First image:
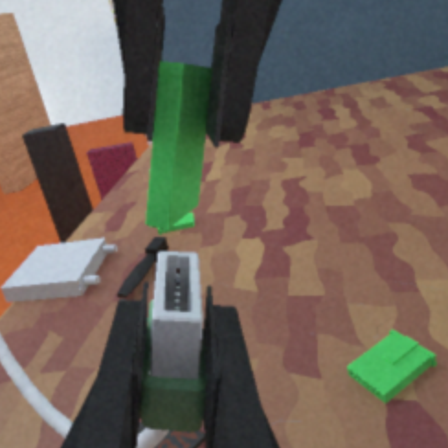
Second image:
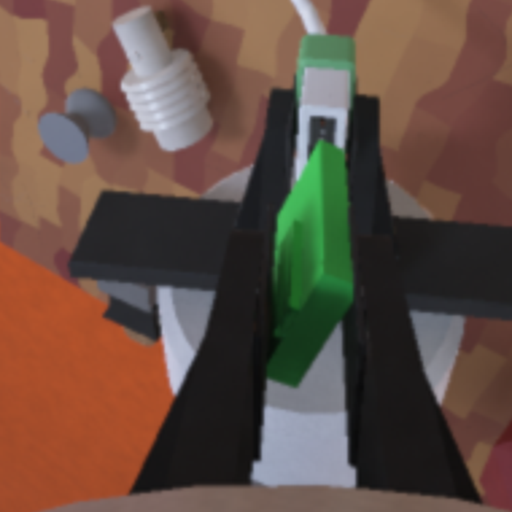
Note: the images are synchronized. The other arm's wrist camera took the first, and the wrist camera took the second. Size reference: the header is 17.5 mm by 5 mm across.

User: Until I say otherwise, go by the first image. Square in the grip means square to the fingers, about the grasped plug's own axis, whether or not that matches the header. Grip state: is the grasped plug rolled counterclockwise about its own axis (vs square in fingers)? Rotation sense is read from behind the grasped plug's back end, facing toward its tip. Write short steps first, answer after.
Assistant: Across its tip, its midline runs from (163, 212) to (184, 217)
Square in the fingers, that would run from (162, 214) to (185, 216)
So it's rolled about 23° clockwise
So: No

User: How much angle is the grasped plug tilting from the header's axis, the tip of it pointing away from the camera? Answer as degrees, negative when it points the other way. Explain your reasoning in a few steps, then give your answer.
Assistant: If it were straight, the grasped plug would be seen about 63° from end-on
It's seen about 70° from end-on
Its back end leans 70 - 63 = 7° away from the camera, so its tip points towards the camera
So: -7

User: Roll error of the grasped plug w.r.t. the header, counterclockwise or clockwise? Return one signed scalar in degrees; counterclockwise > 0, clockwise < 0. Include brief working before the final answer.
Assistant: Across its tip, its midline runs from (163, 212) to (184, 217)
Matched to the header, that would run from (162, 214) to (185, 216)
So it's rolled about 22° clockwise
So: -22

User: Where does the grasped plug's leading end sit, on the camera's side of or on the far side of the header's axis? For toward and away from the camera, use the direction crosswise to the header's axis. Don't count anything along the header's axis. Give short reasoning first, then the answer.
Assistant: The first image: tip at (173, 215), header at (178, 280)
The second image: tip at (310, 183), header at (320, 153)
Let g be the gap along the axis, d the offset away from the first image's camera, and s the offset to the right in the first image
s ≈ -1.5 mm
In the first image it looks 12.0 mm out along the axis: 0.82 g + 0.58 d + 0.01 s = 12.0
In the second image it looks 4.8 mm out along the axis: 0.67 g - 0.75 d + 0.02 s = 4.8
Solving: g = 11.8 mm, d = 4.1 mm
So: Far side

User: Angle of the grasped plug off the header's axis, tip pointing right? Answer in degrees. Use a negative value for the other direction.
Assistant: -3
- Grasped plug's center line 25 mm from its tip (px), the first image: (186, 86)
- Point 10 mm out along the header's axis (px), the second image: (318, 193)
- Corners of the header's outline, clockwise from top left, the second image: (309, 115), (337, 117), (331, 189), (305, 187)
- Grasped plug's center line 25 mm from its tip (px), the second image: (309, 307)
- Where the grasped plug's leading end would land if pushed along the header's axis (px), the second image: (314, 136)
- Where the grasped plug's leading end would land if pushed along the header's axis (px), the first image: (171, 268)

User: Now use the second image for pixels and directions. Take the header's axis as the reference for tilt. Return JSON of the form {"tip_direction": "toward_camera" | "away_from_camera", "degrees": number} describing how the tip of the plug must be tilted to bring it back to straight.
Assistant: {"tip_direction": "toward_camera", "degrees": 7}
